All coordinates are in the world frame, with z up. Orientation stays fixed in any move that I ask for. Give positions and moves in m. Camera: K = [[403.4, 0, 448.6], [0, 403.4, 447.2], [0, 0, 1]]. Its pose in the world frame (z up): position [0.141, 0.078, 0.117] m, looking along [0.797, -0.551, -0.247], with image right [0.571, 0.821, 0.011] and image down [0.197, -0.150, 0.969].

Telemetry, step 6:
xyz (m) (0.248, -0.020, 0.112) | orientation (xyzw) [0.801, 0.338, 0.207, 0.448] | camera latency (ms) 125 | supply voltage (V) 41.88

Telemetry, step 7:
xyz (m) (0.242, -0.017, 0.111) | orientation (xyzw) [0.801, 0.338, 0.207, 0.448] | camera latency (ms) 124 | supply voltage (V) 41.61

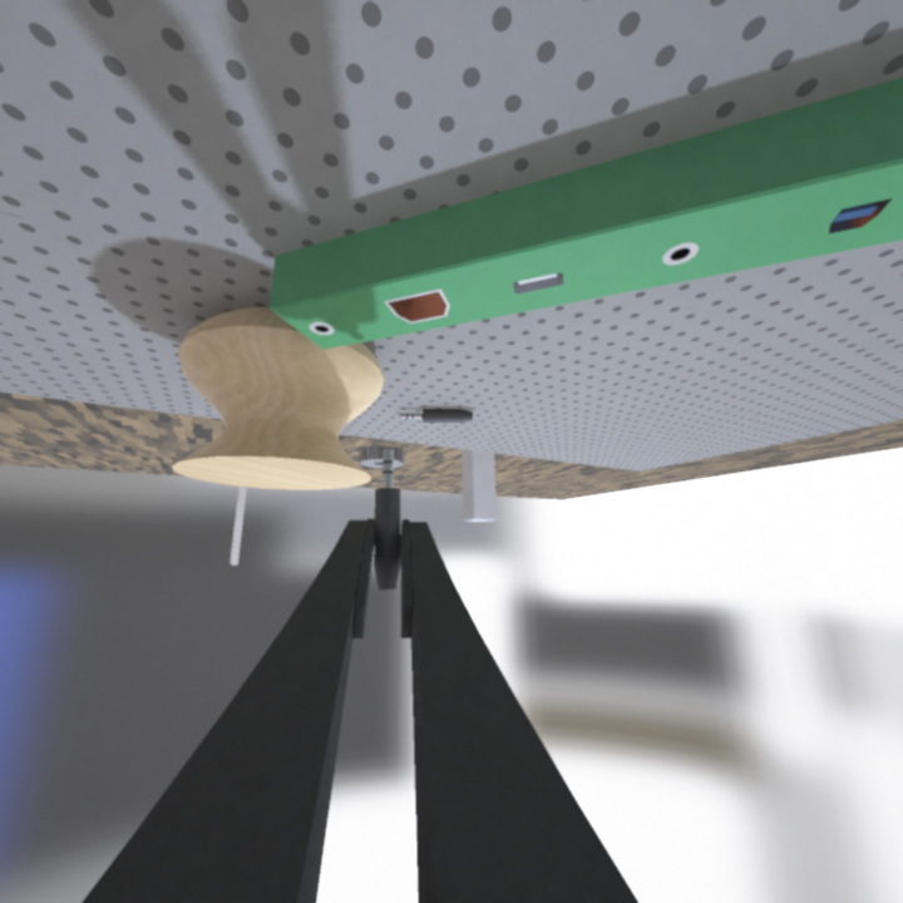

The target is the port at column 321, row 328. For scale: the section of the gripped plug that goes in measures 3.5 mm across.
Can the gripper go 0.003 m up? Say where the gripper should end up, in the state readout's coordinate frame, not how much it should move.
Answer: (0.242, -0.017, 0.114)
